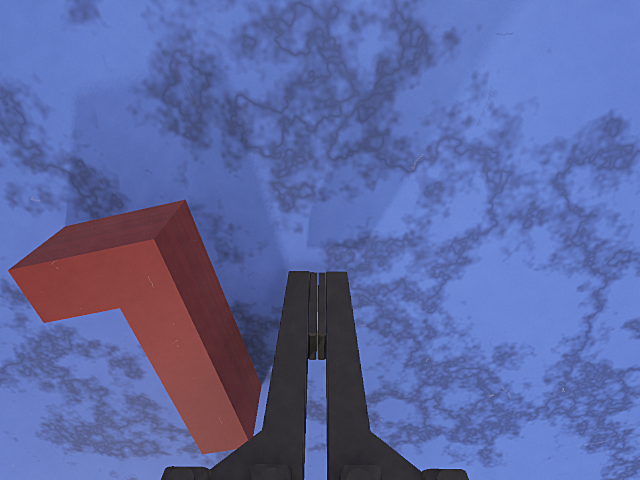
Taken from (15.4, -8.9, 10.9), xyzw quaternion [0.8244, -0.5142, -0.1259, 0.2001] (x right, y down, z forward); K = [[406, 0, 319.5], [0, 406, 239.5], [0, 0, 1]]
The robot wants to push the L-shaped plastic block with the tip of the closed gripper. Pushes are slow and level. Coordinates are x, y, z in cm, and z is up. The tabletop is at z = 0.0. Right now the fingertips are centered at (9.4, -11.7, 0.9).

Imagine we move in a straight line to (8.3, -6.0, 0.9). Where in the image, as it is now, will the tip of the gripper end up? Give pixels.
(114, 240)

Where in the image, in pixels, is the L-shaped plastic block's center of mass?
(172, 319)

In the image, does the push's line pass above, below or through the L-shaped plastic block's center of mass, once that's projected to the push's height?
Above it

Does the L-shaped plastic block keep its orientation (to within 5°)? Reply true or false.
false

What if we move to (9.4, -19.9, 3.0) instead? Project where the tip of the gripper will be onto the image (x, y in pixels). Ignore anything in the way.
(574, 430)

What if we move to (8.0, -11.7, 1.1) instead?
(297, 324)
